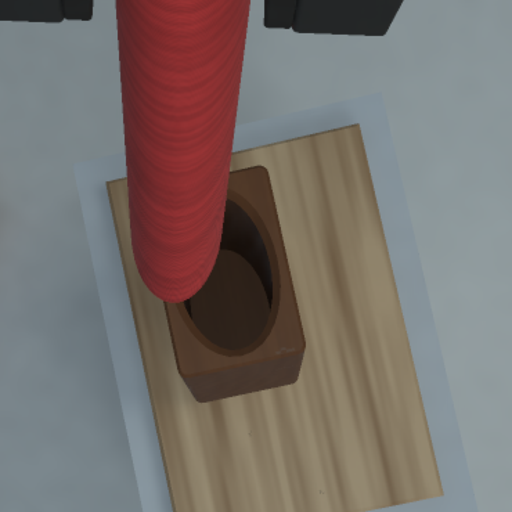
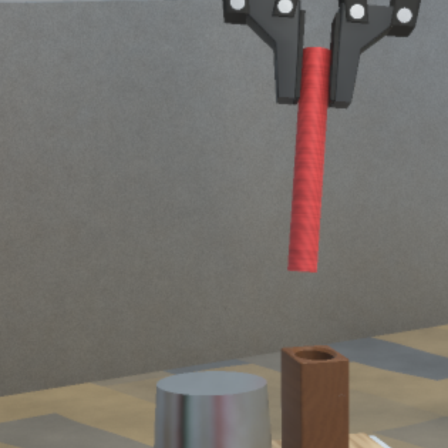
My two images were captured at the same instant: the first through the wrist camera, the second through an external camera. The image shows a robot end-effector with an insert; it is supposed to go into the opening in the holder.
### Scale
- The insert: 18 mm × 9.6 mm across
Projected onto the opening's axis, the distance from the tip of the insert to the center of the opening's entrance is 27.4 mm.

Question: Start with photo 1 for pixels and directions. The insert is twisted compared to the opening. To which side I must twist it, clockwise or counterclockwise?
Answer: Counterclockwise
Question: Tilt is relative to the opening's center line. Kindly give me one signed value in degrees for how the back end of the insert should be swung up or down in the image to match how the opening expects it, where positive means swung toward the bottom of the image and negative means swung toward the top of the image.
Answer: +10°
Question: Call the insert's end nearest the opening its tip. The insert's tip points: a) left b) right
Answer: a
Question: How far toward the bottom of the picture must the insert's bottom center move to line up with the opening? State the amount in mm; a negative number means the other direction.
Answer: 0
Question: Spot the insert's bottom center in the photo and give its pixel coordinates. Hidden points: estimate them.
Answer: (176, 221)
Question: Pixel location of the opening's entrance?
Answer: (223, 270)
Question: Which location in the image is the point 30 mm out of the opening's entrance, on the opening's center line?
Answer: (212, 210)
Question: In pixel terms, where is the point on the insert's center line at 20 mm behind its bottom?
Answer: (179, 127)
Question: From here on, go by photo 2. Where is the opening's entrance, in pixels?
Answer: (314, 353)
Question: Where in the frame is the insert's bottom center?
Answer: (302, 271)
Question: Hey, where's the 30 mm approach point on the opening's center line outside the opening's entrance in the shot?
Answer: (313, 262)
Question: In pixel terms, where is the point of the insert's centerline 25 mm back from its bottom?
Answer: (307, 194)
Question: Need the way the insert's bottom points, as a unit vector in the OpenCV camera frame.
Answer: [-0.07, 1.00, 0.04]
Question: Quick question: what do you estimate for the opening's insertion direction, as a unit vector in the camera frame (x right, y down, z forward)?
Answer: [0.00, 0.98, 0.22]
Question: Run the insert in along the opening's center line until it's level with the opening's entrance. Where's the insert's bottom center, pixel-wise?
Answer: (302, 353)
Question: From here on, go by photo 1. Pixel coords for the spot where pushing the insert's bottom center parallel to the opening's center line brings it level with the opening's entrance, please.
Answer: (193, 274)
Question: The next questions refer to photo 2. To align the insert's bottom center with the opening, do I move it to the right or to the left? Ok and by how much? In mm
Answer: right, 4 mm
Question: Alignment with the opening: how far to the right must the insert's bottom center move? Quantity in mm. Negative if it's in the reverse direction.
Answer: 4
